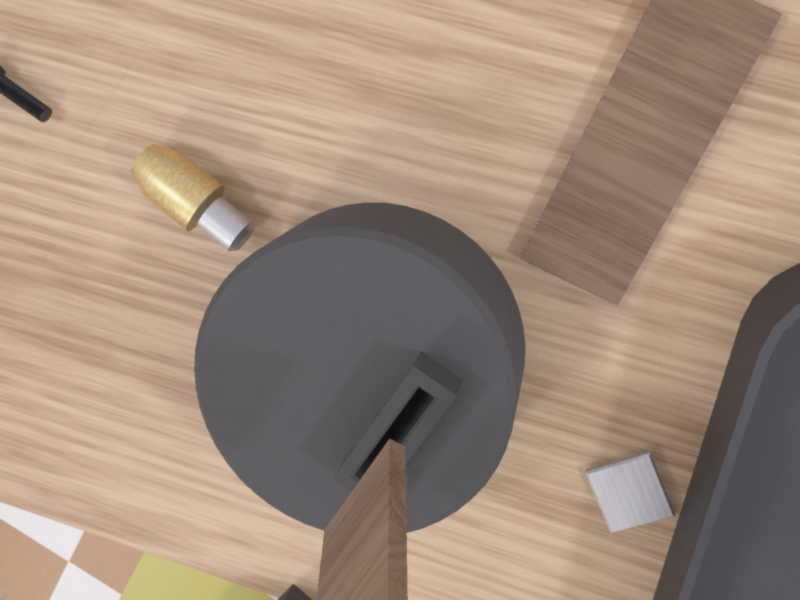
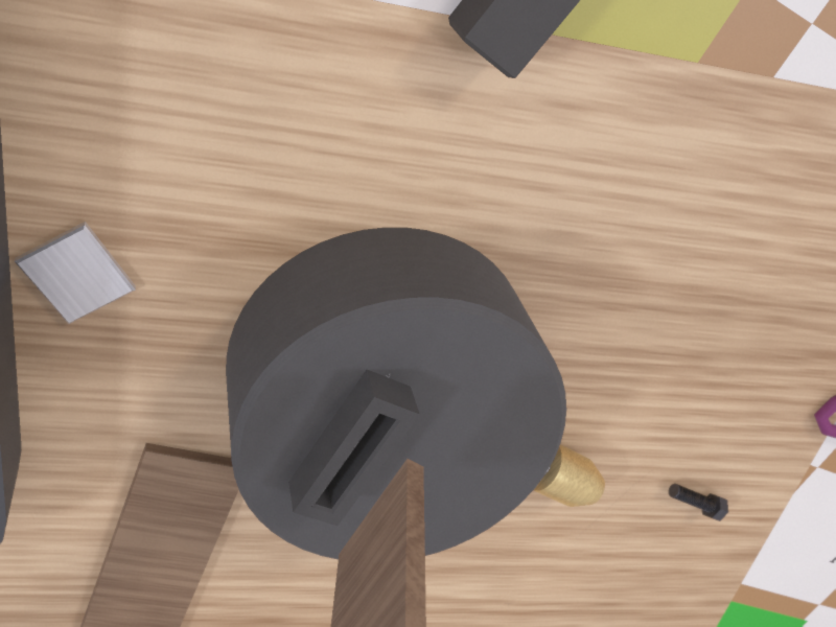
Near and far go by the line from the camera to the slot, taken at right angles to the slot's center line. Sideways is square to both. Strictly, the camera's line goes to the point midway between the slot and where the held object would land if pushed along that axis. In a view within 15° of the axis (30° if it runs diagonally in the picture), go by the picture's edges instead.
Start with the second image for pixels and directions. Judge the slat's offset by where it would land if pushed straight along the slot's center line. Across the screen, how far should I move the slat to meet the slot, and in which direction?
3 mm to the left
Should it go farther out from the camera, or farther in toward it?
Farther out from the camera, 3 mm.
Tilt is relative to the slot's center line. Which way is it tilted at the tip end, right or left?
right
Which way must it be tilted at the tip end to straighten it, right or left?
left
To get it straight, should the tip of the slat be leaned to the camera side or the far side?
Lean it 10.1° to the camera side.
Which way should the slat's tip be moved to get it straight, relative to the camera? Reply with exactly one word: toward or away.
toward
